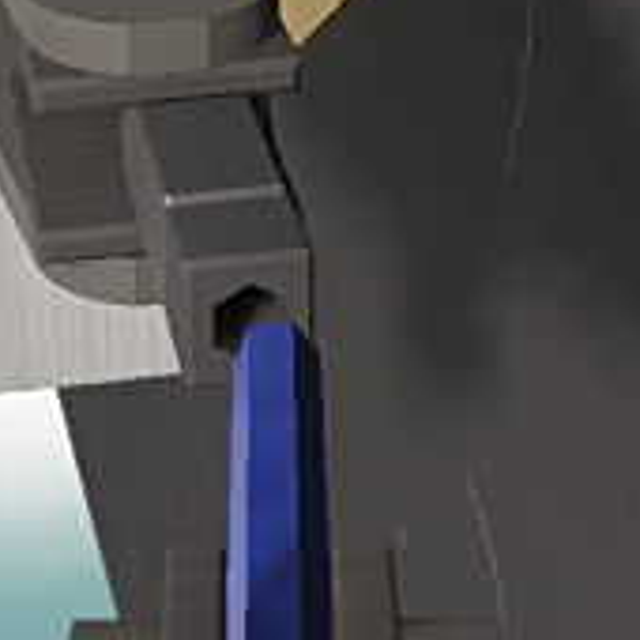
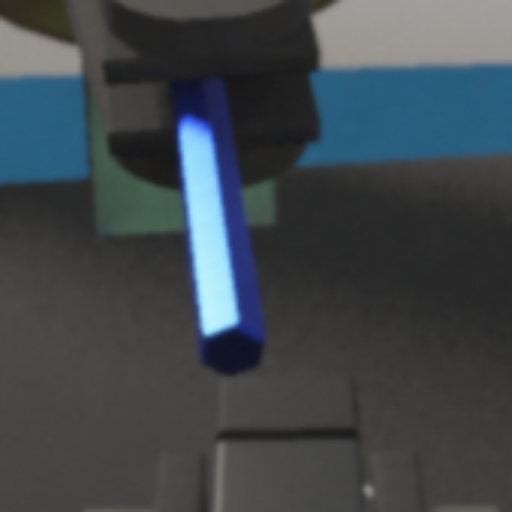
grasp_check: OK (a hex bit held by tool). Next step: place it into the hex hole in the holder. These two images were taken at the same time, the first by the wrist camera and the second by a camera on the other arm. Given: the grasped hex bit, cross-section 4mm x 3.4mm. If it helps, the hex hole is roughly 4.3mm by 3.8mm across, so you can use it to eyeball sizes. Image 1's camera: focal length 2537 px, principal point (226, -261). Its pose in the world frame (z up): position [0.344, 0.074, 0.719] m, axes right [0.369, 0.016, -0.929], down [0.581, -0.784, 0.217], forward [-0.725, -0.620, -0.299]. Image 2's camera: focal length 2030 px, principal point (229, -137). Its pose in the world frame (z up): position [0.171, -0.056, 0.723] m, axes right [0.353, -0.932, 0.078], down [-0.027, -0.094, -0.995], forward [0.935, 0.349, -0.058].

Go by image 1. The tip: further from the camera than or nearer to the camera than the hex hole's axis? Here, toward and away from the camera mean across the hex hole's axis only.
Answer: nearer

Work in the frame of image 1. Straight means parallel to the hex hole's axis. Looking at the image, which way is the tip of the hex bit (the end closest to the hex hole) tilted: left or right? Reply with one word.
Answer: right

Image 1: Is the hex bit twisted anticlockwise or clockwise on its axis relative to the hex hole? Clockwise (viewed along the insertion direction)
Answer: clockwise

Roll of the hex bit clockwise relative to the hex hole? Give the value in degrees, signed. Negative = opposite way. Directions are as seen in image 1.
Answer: 22

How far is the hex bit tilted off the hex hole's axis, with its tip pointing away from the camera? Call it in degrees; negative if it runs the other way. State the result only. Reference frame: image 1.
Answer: 9

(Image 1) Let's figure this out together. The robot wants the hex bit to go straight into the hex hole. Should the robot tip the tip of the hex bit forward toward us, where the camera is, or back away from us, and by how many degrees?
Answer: Forward toward us, 9 degrees.
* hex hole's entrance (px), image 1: (250, 322)
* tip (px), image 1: (276, 356)
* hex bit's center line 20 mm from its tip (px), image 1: (279, 598)
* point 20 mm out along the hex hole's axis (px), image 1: (338, 575)
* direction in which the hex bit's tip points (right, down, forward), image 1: [0.01, -0.22, 0.98]
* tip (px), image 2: (233, 353)
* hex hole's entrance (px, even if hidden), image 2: (288, 428)
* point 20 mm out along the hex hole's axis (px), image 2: (285, 263)
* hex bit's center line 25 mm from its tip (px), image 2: (200, 119)
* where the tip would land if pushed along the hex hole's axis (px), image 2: (230, 425)
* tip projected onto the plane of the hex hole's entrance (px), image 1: (245, 268)
